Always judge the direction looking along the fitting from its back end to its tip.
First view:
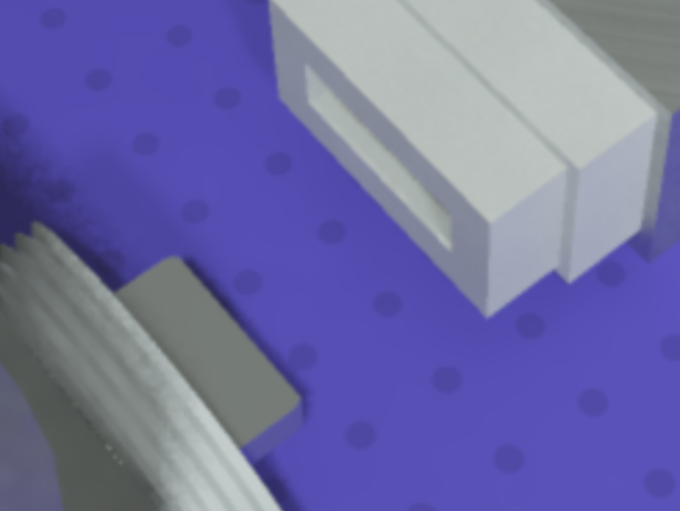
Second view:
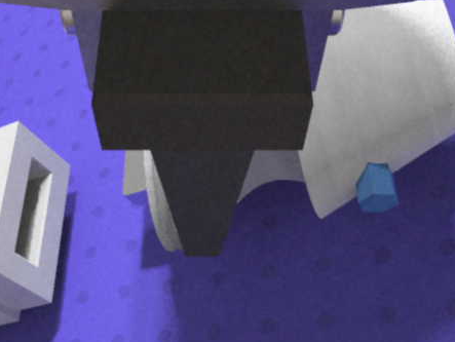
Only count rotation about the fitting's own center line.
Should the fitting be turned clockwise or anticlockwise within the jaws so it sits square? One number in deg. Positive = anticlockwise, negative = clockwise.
0
